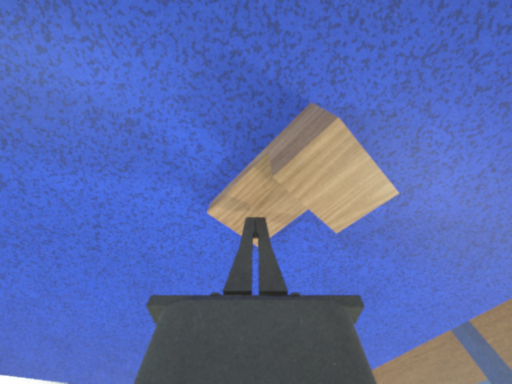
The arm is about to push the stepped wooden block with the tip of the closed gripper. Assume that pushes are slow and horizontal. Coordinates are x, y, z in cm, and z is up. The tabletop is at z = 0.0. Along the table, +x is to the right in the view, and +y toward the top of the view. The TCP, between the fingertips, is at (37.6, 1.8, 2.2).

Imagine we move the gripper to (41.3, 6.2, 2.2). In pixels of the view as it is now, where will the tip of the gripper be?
(311, 167)

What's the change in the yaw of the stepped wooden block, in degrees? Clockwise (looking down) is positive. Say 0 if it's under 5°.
0

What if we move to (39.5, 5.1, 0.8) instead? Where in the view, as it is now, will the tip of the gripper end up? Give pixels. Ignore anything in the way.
(280, 172)
